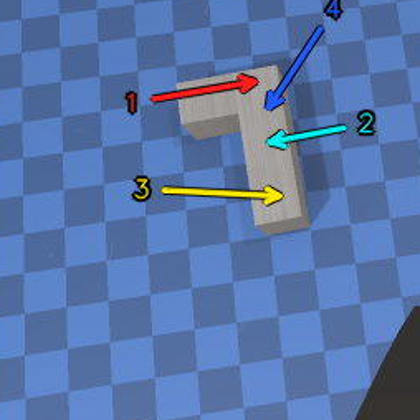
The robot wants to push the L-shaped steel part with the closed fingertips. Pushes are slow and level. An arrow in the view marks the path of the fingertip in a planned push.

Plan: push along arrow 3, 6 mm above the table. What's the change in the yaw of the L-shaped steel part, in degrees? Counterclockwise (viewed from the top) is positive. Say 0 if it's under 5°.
18
